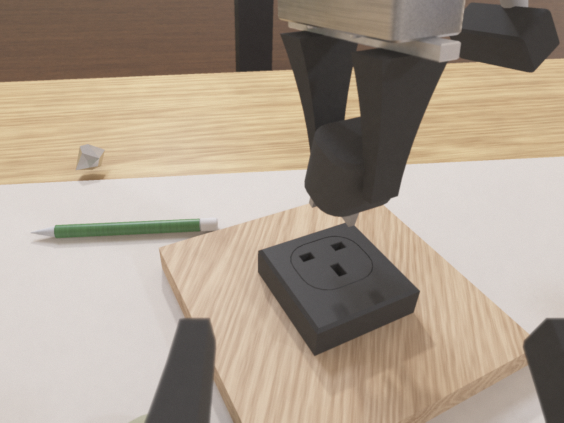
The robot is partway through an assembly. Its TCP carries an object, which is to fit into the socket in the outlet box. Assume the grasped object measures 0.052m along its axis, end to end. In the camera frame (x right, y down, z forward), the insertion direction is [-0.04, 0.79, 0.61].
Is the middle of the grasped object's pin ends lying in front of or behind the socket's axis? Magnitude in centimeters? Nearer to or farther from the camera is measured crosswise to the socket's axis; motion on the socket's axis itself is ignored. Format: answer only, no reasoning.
Behind, 0.60 cm
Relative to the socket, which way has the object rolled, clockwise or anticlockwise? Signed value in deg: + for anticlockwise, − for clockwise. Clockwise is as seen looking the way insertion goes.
-1
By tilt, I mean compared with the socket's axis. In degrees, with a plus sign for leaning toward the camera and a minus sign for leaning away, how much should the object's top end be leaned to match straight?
-10°
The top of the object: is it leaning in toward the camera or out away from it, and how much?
In toward the camera, 10 degrees
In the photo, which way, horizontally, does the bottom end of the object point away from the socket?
Left
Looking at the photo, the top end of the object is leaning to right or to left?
right
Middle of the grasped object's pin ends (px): (340,211)
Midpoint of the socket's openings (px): (331,261)
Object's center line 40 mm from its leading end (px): (357,157)
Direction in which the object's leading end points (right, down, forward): [-0.12, 0.66, 0.74]
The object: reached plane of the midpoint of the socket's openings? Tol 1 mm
No
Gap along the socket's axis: 3.23 cm
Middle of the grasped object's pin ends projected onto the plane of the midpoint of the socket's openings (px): (334,254)
